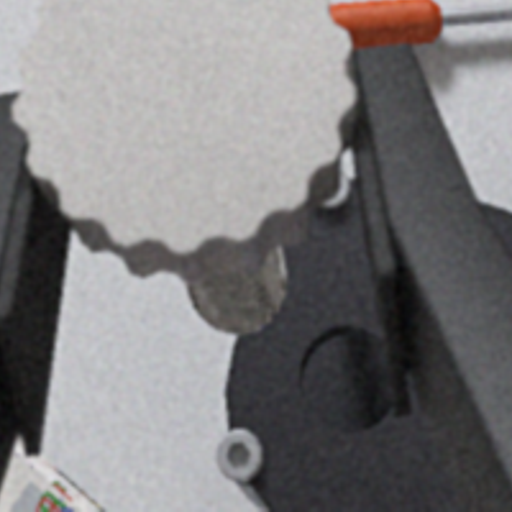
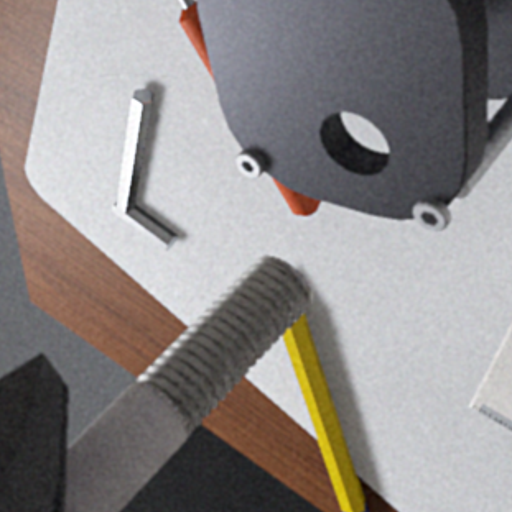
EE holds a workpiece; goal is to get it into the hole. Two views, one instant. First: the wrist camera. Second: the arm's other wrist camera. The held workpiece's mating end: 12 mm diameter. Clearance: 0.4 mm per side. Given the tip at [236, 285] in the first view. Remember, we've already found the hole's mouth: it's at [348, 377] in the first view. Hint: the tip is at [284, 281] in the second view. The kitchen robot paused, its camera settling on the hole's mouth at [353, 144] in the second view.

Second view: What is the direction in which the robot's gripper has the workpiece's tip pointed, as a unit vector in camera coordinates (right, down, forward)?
[0.69, -0.60, 0.40]
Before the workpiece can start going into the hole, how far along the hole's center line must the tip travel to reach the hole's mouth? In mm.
20.8 mm
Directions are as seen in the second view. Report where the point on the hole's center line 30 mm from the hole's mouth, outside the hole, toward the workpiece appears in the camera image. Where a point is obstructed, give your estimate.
[248, 258]
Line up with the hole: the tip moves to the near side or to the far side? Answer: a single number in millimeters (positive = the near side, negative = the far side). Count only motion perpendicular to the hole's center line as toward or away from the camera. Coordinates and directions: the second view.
12.9
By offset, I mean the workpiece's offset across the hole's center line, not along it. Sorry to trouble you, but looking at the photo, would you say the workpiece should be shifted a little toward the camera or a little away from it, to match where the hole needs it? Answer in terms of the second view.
toward
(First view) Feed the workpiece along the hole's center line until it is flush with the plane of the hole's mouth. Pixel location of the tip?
[251, 321]
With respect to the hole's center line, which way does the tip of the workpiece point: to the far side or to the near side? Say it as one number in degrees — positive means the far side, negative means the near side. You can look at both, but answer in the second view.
-1
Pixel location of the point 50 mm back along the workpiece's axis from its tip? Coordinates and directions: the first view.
[197, 134]
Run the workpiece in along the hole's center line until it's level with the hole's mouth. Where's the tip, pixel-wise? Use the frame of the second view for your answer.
[350, 206]
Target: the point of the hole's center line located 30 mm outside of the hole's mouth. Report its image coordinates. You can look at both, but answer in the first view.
[342, 330]
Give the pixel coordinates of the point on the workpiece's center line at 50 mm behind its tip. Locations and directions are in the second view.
[75, 497]
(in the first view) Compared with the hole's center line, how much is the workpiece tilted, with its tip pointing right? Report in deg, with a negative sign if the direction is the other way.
-1
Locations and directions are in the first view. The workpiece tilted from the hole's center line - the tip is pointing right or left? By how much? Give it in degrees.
left, 1°
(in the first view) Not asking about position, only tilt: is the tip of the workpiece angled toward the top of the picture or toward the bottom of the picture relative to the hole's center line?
down
